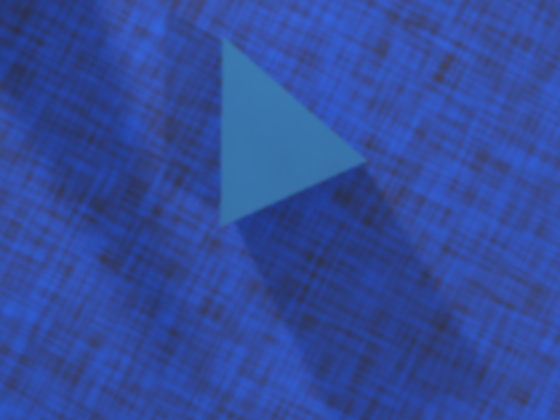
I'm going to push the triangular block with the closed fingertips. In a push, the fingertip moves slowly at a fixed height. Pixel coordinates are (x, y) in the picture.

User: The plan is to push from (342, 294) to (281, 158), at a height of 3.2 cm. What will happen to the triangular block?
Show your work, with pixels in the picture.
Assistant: In the picture, it goes mostly up.
The center of mass is at (273, 142).
The push's line passes through the center of mass.
Pushing up, through the center of mass, slides it with almost no turn.
Answer: It slides along with almost no turn.
